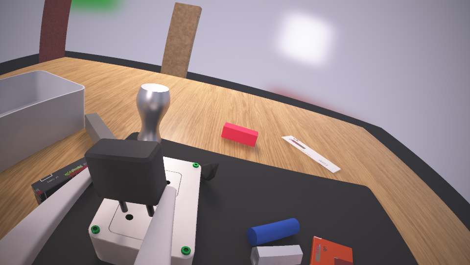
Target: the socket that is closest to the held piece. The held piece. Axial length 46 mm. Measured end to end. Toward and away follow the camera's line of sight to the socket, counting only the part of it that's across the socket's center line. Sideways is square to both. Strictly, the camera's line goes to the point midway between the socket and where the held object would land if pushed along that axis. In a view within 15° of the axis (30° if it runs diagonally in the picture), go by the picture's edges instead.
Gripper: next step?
Tilt the held piece's top 11 degrees right and 5 degrees towards the camera, pivoting on its tip. Twist it 5 degrees counterclockwise, as seen from its top. Move the held piece 3 mm right and 3 mm away from the camera. Then guide it straight in.
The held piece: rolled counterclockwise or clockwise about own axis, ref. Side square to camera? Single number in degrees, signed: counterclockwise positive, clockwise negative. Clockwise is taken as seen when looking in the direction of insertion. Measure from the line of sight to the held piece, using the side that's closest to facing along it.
-33
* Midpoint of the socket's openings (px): (142, 220)
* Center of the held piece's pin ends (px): (138, 213)
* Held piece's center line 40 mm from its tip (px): (123, 157)
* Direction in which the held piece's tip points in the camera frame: [-0.04, 0.92, 0.39]
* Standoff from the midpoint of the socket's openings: 11 mm
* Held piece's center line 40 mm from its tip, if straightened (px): (137, 161)
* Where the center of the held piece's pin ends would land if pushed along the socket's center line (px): (138, 224)
